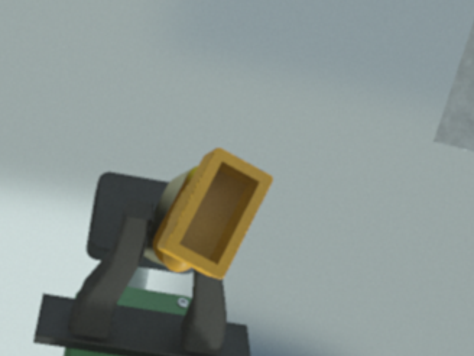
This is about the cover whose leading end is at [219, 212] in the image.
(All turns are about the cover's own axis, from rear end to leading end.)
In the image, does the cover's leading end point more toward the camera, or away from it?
toward
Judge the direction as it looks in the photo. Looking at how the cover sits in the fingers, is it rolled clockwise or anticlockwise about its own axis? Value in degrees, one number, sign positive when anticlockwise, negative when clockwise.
-18.5
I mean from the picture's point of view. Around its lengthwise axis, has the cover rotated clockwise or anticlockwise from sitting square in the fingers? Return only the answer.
clockwise
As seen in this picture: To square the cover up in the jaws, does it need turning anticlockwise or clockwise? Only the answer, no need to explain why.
anticlockwise
